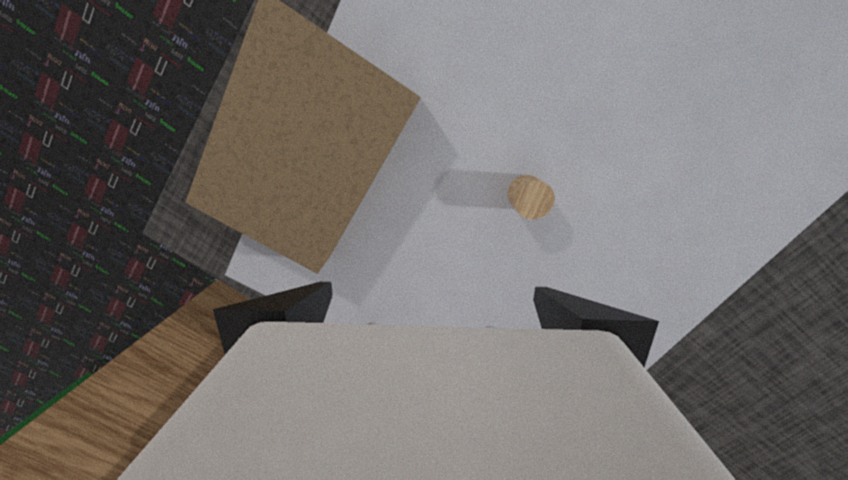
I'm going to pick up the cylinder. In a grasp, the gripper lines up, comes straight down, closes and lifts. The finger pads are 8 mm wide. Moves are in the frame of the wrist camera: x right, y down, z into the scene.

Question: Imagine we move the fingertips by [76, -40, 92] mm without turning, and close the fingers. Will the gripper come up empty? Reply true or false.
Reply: true
